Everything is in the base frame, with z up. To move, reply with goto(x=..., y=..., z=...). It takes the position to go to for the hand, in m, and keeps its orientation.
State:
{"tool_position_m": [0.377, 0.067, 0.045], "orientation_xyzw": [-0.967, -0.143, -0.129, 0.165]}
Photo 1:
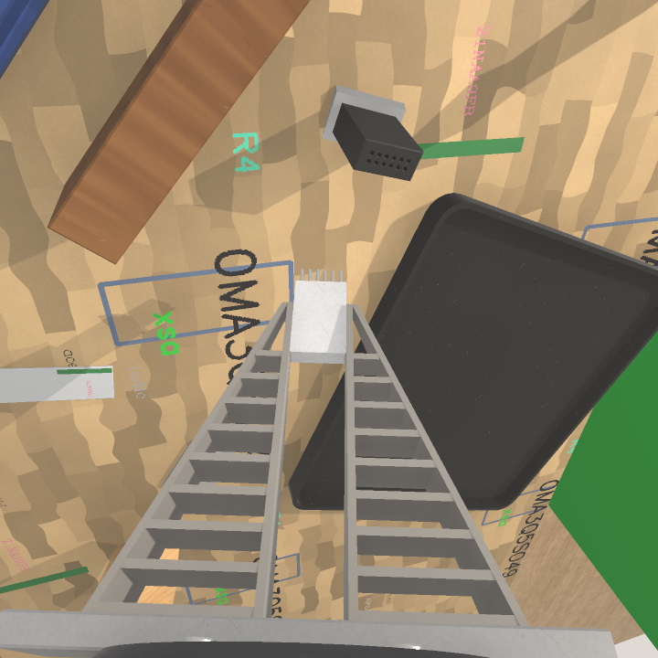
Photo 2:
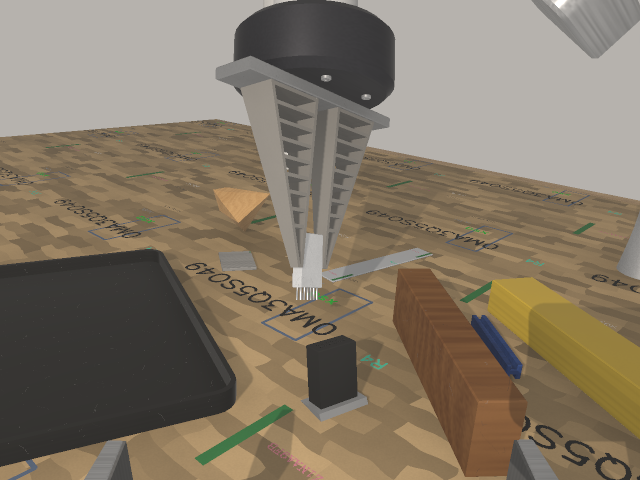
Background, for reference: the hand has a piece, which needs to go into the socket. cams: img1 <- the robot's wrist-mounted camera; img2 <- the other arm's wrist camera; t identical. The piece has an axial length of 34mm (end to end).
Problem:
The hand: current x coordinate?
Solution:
0.377 m

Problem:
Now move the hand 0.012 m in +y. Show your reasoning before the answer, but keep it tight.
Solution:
Now at [0.377, 0.067, 0.045]
Move by [0.000, 0.012, 0.000]
x: 0.377 + 0.000 = 0.377
y: 0.067 + 0.012 = 0.079
z: 0.045 + 0.000 = 0.045
Final answer: goto(x=0.377, y=0.079, z=0.045)
